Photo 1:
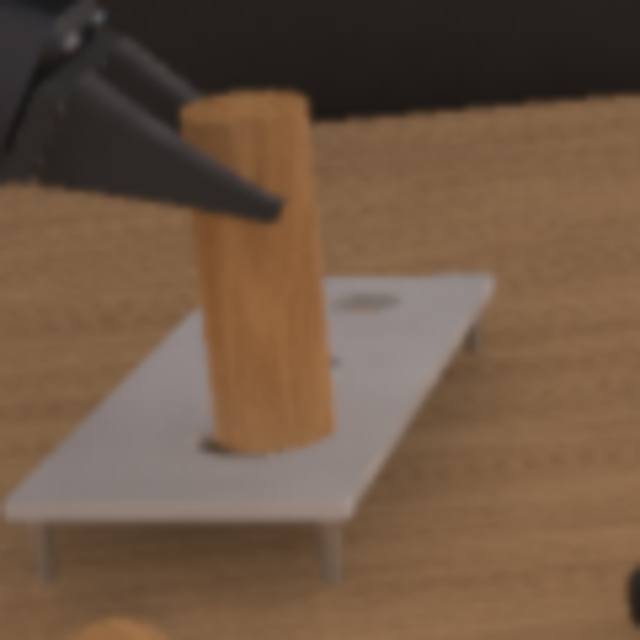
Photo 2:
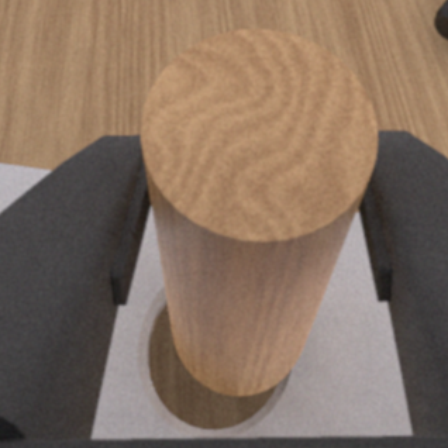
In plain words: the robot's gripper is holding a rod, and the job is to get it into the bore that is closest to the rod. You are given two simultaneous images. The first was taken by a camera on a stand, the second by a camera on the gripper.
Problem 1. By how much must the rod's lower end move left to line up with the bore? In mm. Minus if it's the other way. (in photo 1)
+3.7

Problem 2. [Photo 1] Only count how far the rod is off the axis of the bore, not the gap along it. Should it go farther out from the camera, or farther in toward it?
Farther out from the camera, 5.1 mm.

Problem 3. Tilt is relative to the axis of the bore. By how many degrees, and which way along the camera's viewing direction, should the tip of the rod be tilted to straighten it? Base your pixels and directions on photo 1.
2.8° toward the camera

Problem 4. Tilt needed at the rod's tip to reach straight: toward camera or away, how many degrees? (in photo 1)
Toward, 2.8°
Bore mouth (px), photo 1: (258, 434)
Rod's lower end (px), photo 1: (275, 430)
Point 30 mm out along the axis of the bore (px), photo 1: (246, 303)
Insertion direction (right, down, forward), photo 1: [0.08, 0.97, 0.24]
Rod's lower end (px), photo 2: (240, 314)
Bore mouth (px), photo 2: (216, 342)
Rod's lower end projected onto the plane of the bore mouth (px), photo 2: (240, 317)
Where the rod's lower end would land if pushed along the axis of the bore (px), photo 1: (276, 439)

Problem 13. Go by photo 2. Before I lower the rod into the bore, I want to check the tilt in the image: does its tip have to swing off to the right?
Yes

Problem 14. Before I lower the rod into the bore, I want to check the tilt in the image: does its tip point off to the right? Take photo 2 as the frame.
No
